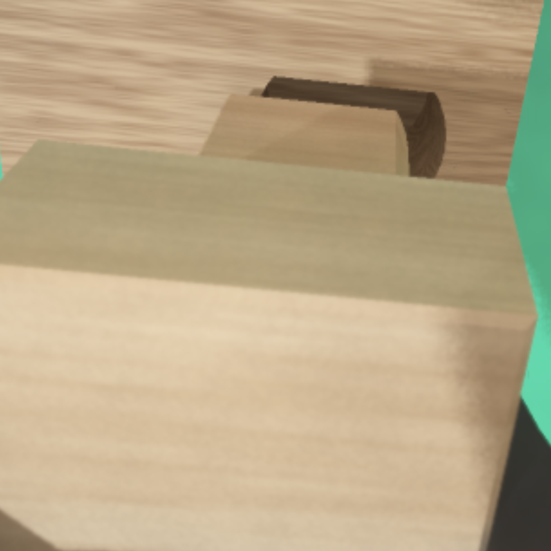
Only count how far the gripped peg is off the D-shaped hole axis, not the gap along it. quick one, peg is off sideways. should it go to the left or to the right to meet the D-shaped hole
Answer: to the right
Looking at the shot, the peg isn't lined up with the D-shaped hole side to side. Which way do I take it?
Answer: Right
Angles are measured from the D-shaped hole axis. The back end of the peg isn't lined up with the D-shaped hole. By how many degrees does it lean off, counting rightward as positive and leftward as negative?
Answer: -3°
